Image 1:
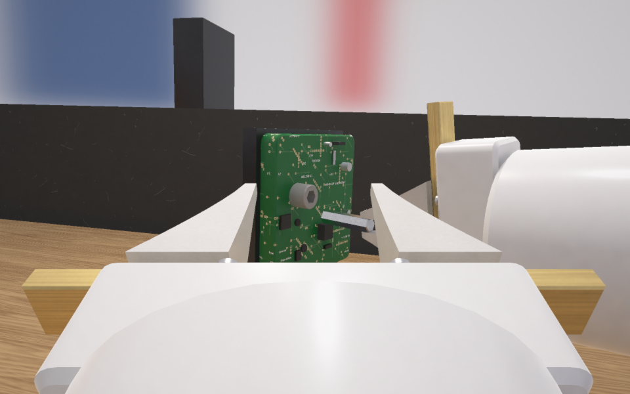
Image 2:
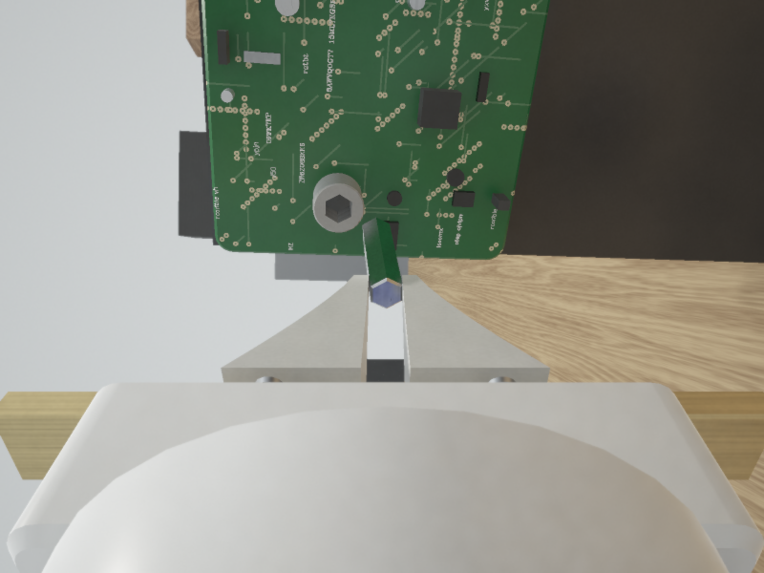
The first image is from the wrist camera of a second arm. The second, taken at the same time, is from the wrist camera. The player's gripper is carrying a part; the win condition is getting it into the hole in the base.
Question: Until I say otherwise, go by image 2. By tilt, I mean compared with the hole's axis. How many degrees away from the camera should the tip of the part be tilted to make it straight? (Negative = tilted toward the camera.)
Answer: 5°
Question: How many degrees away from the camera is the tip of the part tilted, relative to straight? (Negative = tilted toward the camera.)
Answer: -5°
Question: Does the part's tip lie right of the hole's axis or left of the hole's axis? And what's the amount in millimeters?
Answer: right, 9.1 mm
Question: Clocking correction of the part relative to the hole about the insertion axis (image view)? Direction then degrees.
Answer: CW 5 deg
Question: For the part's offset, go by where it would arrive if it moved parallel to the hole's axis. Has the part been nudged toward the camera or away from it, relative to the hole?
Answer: Away from it
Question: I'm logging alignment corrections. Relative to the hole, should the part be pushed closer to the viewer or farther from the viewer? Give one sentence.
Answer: It should be pushed closer to the viewer.
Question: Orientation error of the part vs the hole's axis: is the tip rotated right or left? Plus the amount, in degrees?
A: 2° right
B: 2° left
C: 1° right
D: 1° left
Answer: A
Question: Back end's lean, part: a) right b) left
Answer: b
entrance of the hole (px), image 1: [311, 197]
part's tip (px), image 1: [325, 216]
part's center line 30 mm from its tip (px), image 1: [367, 224]
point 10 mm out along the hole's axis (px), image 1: [324, 199]
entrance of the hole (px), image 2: [338, 208]
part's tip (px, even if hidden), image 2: [375, 230]
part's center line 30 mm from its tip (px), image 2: [386, 289]
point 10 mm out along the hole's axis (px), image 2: [340, 221]
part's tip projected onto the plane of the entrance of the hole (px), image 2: [372, 215]
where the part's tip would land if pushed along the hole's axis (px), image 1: [309, 213]
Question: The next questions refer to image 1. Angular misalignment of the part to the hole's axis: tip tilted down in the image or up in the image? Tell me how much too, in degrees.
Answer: up, 1°
